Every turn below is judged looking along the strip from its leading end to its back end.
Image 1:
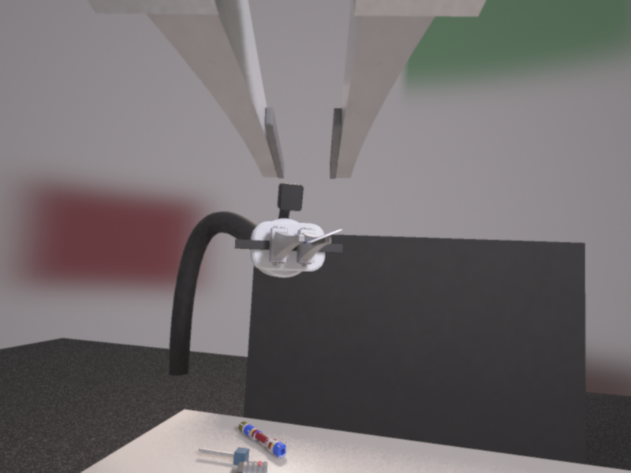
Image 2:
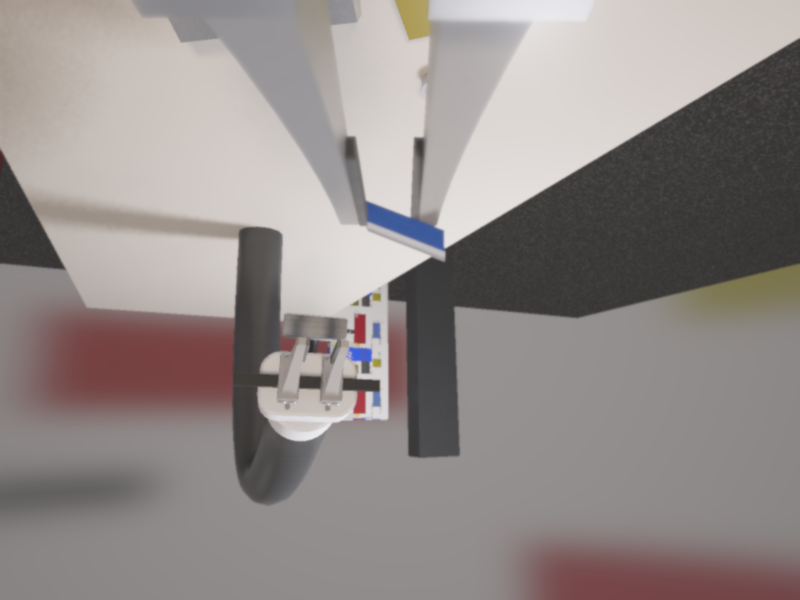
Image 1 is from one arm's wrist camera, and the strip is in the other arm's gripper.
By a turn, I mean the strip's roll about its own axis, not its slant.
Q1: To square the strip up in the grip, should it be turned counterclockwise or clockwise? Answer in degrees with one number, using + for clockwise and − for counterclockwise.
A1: 23
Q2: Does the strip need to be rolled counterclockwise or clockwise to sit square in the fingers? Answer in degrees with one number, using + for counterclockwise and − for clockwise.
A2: -23
